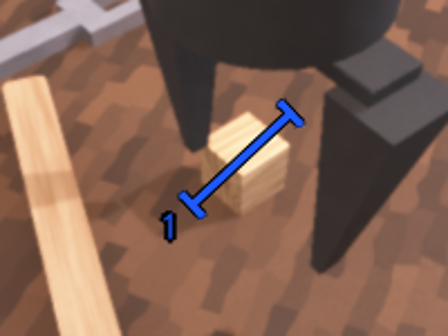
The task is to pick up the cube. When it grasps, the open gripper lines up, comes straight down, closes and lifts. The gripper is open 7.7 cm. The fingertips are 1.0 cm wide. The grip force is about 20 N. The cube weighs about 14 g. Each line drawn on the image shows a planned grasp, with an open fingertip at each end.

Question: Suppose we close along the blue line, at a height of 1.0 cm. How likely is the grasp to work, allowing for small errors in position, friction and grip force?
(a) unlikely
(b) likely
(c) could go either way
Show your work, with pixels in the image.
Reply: Open fingertips: (192, 205) and (290, 113)
Way in: clear.
The fingers overlap it by 1.8 cm from their tips.
Width at the pads: 3.0 cm
Once gripped, the pads press on it about 5° from head-on.
Weight: about 14 g
Center of mass: (244, 164), 0.6 cm horizontally from the middle of where it's gripped
The pads can hold that.
Answer: b
